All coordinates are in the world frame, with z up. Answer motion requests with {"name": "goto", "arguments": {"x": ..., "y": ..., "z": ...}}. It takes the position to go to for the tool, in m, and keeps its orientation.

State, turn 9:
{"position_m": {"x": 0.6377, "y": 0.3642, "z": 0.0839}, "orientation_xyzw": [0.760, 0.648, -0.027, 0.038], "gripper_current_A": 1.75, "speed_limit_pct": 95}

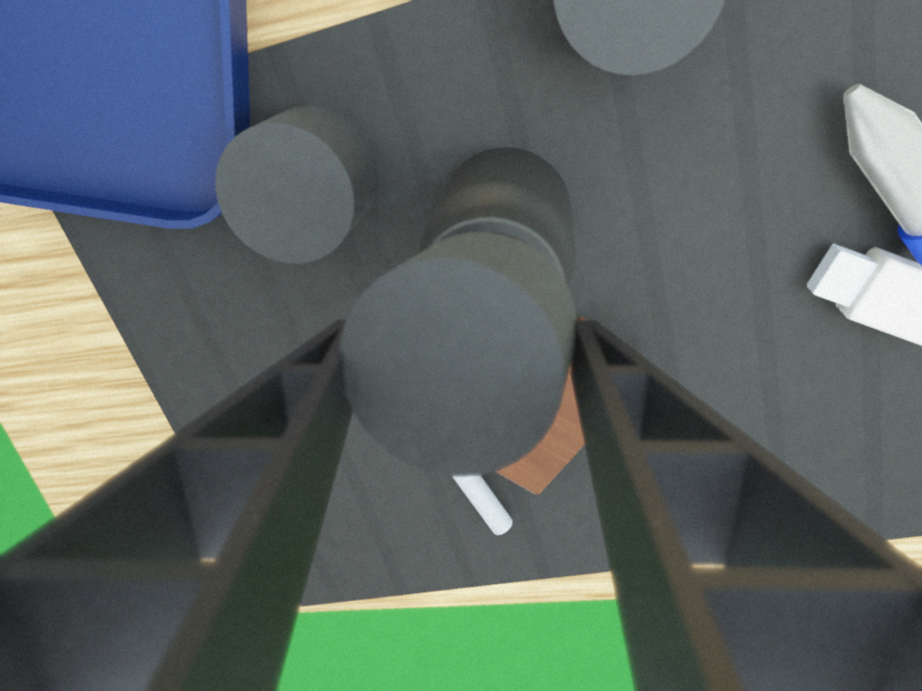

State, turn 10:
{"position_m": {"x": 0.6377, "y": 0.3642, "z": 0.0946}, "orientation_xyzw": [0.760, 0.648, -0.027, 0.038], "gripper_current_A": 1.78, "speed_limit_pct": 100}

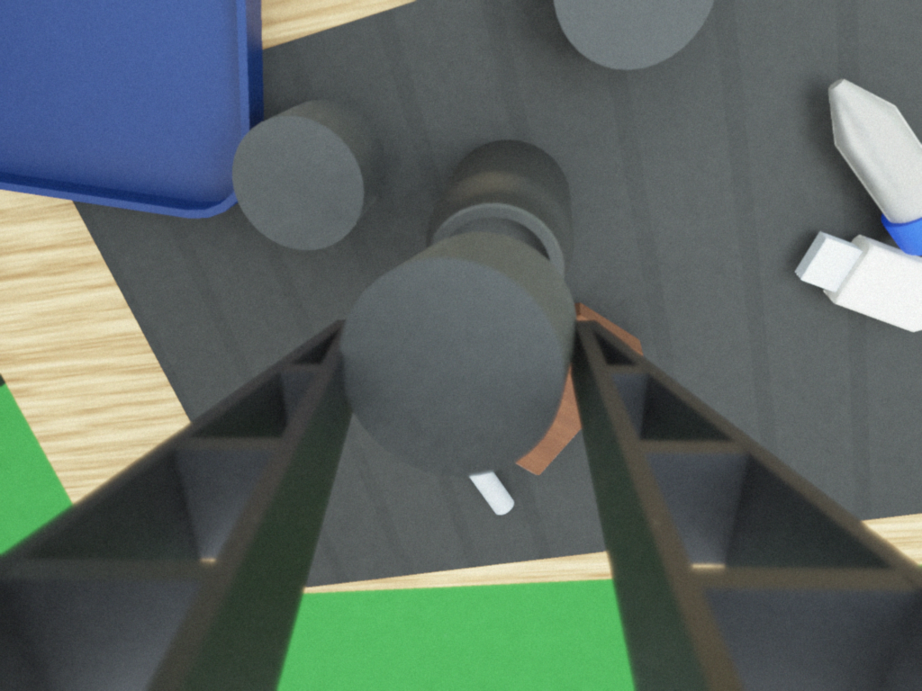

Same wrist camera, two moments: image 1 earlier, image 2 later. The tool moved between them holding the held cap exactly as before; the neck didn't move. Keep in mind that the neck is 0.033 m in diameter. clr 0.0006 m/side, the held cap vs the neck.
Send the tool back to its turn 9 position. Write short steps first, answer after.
Now at {"x": 0.6377, "y": 0.3642, "z": 0.0946}
Move by {"x": 0.0000, "y": 0.0000, "z": -0.0107}
x: 0.6377 + 0.0000 = 0.6377
y: 0.3642 + 0.0000 = 0.3642
z: 0.0946 - 0.0107 = 0.0839
Answer: {"name": "goto", "arguments": {"x": 0.6377, "y": 0.3642, "z": 0.0839}}
